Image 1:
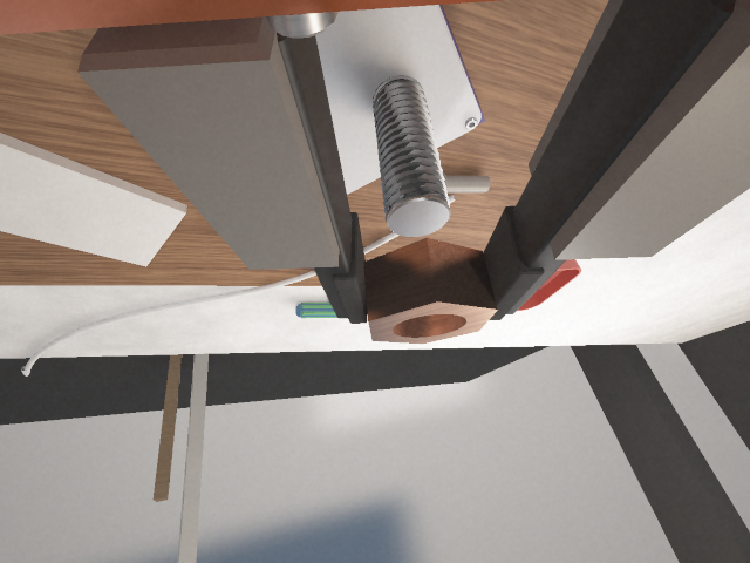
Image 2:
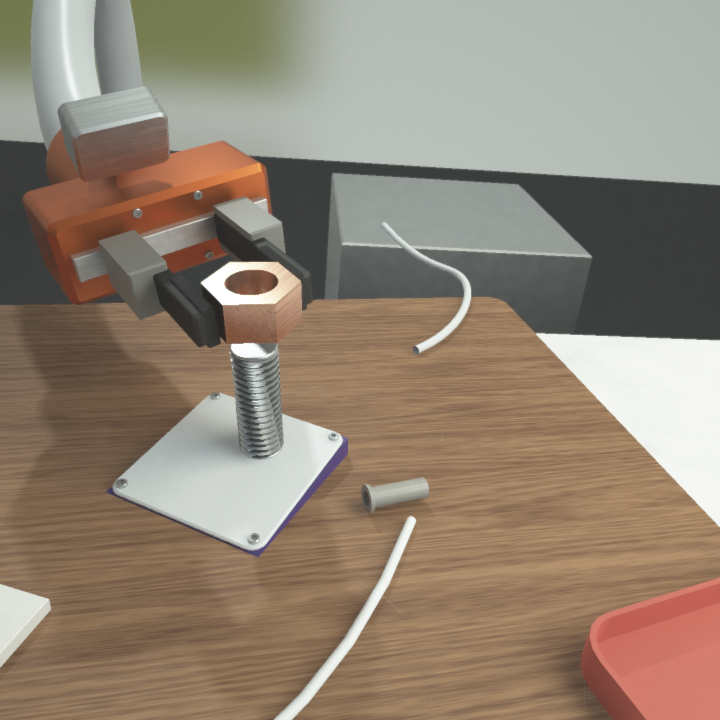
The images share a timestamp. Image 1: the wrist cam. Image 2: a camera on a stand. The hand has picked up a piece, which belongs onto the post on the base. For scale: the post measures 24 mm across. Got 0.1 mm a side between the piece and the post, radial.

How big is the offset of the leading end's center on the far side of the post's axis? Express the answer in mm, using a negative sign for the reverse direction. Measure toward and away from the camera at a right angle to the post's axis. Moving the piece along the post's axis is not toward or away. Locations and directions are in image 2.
-6
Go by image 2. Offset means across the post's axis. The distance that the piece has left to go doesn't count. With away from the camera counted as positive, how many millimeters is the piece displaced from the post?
-6 mm
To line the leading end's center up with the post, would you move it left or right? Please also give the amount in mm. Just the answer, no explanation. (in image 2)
1 mm left
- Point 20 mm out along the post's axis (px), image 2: (251, 309)
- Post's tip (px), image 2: (253, 345)
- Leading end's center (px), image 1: (420, 271)
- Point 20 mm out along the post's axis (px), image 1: (427, 269)
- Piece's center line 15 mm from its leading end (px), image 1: (426, 311)
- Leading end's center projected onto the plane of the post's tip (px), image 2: (256, 352)
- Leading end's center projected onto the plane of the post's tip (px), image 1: (413, 229)
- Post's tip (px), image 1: (418, 220)
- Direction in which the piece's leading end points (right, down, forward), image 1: [-0.08, -0.90, 0.43]
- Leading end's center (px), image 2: (254, 320)
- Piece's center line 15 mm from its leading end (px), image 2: (252, 292)
